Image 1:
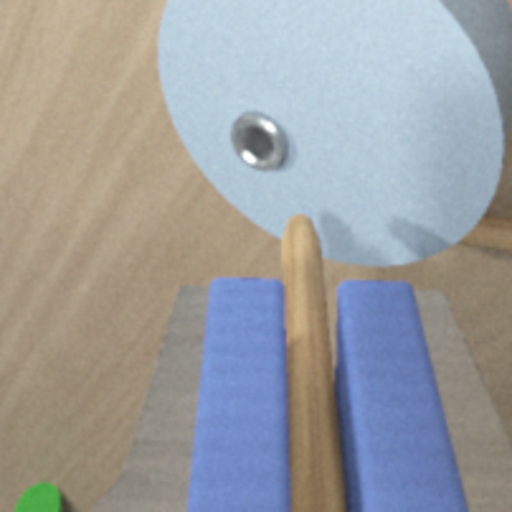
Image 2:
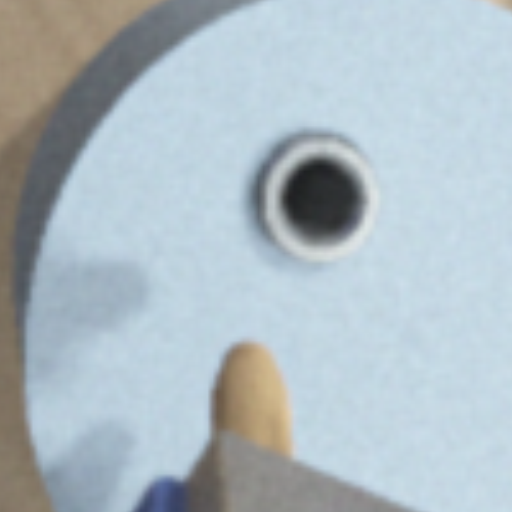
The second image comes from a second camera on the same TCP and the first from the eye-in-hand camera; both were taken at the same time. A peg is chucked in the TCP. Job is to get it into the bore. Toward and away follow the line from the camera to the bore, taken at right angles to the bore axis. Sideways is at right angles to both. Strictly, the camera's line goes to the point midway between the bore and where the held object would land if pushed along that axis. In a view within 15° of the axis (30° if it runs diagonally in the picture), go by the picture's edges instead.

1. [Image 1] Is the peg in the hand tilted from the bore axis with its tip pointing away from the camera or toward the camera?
away

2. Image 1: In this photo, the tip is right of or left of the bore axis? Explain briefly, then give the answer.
Tip at (299, 224), bore at (255, 145)
Gap along the axis ≈ 7.4 mm
Pushed straight in, it lands at (320, 187)
Its miss has a component of 77.7 px right
Scale that way ≈ 7.36 px/mm
Offset = 77.7 / 7.36 = 10.6 mm
Final answer: right

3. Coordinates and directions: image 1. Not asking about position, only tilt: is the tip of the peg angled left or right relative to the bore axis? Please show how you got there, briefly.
Tip at (299, 224)
20 mm back along its center line: (309, 383)
If it were straight, that would be at (222, 360)
The difference has a component of 86.4 px right
At about 10.99 px/mm, that's 86.4 / 10.99 = 7.9 mm
Its tail end leans asin(7.9 / 20) = 23° that way, so its tip points left
Final answer: left
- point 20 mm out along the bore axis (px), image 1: (178, 245)
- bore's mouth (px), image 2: (322, 200)
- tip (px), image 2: (248, 361)
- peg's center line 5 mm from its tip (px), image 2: (250, 425)
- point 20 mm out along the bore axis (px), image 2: (425, 288)
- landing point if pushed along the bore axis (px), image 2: (224, 322)

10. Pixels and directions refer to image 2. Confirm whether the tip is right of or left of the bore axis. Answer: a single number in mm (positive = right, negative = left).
-7.2
